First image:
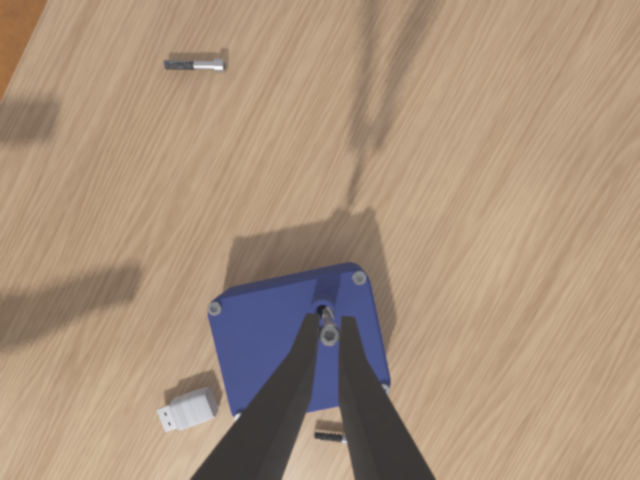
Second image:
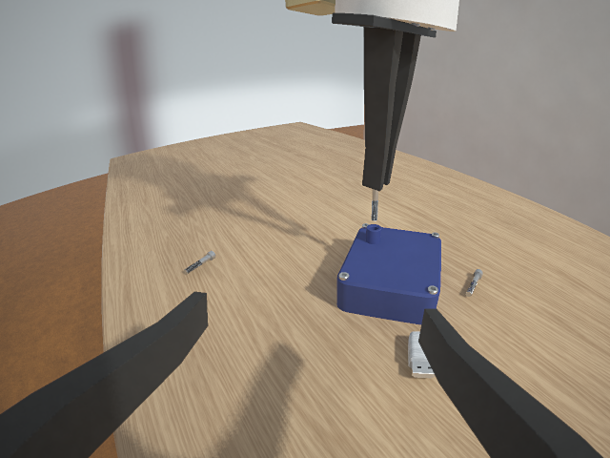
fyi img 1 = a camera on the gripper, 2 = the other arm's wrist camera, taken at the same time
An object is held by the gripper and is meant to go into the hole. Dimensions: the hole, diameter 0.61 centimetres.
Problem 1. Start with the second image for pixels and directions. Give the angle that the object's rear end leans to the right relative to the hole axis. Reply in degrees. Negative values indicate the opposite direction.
-1
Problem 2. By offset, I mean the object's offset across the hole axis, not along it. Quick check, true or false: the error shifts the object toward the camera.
False
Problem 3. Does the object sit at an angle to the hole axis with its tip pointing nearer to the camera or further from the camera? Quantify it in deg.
0 degrees
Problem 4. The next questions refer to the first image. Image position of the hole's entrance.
(322, 311)
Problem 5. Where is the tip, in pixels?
(328, 312)
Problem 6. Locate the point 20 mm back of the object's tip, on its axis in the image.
(328, 324)
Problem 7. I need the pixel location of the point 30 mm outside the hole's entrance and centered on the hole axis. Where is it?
(322, 332)
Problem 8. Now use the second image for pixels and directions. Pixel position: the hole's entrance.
(374, 227)
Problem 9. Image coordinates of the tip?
(374, 219)
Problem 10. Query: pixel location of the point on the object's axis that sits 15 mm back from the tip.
(375, 201)
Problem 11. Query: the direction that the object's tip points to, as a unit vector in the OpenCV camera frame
[0.05, 0.89, 0.46]
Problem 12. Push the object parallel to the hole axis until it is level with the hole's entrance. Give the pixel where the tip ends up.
(374, 225)
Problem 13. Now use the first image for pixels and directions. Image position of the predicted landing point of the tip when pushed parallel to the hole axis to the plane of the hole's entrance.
(327, 309)
